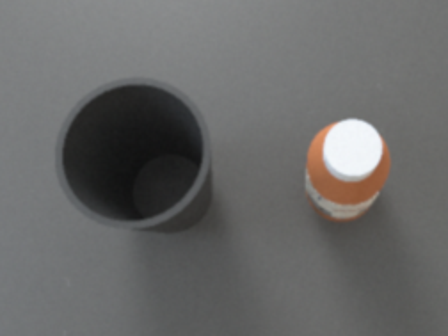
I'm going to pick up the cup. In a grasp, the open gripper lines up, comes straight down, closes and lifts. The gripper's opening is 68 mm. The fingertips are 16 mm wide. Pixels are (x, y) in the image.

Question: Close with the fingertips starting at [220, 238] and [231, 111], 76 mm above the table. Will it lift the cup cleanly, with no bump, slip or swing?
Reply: No
